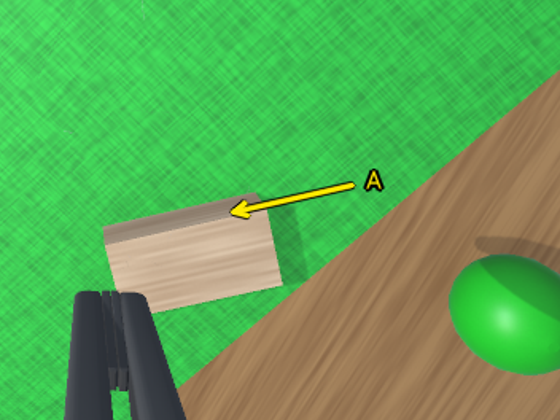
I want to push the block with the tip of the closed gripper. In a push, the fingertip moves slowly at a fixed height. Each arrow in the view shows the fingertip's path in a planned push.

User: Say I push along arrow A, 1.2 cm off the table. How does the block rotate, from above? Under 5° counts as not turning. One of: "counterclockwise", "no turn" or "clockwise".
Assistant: counterclockwise
